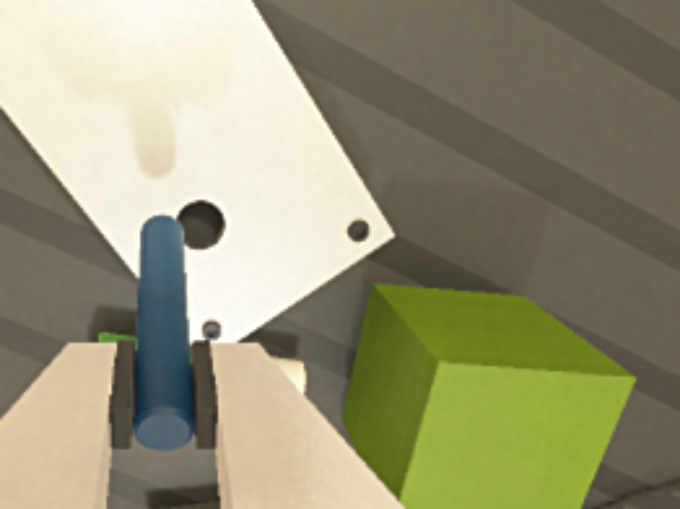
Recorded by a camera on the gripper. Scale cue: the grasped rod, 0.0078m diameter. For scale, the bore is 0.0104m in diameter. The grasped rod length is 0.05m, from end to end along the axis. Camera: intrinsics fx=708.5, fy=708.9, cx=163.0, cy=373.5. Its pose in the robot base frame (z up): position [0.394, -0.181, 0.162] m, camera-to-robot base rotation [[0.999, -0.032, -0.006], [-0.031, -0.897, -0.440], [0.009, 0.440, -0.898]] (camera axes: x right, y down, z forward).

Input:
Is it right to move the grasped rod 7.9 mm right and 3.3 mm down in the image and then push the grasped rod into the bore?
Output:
No. Tilt the grasped rod's rear end 14° up in the image, pivoting on its tip. Then make that move, and guide it straight in.
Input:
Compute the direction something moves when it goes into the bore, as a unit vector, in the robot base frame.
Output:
[0.00, 0.00, -1.00]
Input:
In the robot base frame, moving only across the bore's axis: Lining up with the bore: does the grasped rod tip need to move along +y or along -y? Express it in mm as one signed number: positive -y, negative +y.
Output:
3.5
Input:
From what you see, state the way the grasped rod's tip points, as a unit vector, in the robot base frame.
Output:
[0.01, 0.24, -0.97]
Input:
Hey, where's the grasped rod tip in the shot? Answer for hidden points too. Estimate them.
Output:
(162, 232)
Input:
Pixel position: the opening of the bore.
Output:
(200, 225)
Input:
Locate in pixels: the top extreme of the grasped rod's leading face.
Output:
(162, 216)
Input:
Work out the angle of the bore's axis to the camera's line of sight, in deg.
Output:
15
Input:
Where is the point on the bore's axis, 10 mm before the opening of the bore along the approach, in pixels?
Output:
(203, 238)
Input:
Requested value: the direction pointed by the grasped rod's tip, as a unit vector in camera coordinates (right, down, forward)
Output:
[-0.01, -0.64, 0.76]
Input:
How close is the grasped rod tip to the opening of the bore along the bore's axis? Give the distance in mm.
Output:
Unclear from nearly end-on: roughly 8 to 24 mm. A look from the side would settle it.
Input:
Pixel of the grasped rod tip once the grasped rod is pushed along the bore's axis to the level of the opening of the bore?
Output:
(161, 209)
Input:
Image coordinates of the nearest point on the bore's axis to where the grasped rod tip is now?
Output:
(205, 250)
